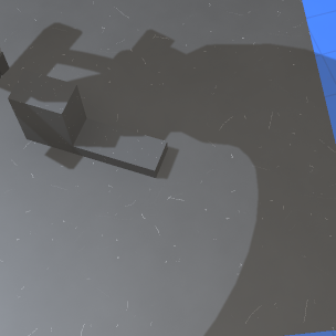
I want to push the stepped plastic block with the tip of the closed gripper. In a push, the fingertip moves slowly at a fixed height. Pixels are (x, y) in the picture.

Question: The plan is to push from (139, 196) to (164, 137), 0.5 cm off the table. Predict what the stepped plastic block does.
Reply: It slides, and turns counterclockwise by about 30° (seen from above).

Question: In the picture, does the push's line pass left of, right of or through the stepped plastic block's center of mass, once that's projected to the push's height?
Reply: Right of it

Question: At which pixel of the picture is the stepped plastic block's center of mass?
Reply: (68, 121)

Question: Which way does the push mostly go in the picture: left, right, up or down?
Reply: up
